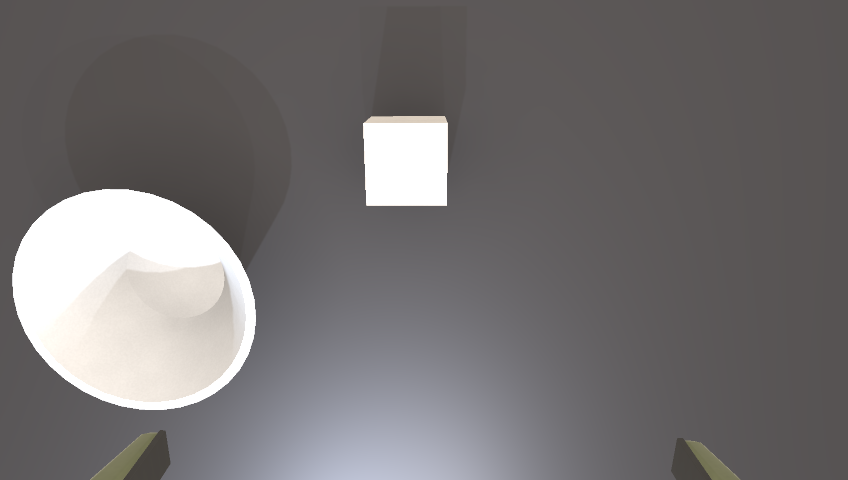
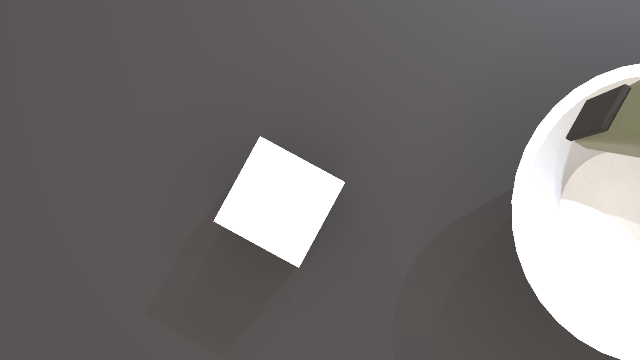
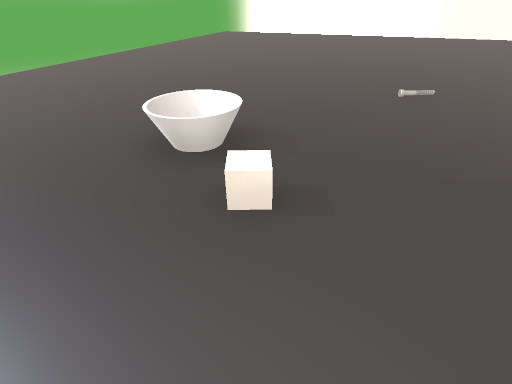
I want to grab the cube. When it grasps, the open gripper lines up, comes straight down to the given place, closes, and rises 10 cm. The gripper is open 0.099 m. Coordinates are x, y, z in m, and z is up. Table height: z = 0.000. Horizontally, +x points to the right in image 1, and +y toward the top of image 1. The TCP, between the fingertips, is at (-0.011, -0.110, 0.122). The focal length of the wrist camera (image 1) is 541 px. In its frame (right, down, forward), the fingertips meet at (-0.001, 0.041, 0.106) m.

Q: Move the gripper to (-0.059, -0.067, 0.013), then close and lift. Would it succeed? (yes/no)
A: no
